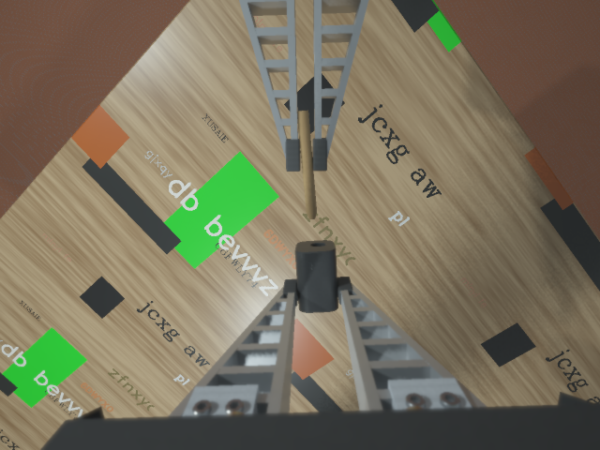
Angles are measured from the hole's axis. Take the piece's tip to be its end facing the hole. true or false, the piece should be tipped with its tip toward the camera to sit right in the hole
true
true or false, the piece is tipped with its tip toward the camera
false
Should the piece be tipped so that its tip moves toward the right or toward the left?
Its tip should move toward the left.
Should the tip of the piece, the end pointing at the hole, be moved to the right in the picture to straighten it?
No
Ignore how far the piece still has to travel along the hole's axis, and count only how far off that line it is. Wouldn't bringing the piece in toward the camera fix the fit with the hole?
Yes
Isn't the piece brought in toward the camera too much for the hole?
No
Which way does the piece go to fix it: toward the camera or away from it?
Toward the camera, 7 mm.
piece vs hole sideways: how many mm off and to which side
2 mm, left
